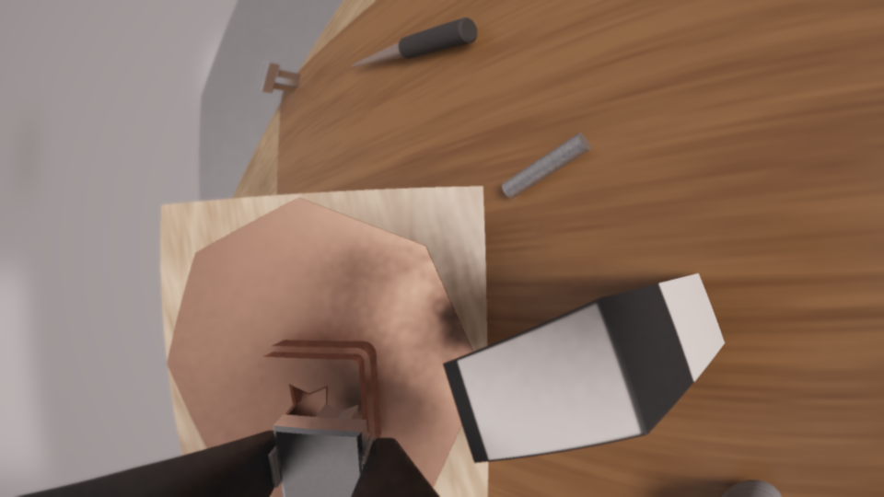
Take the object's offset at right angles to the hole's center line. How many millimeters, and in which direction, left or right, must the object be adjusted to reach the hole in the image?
13.1 mm, left
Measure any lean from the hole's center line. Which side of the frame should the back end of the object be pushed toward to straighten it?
Left
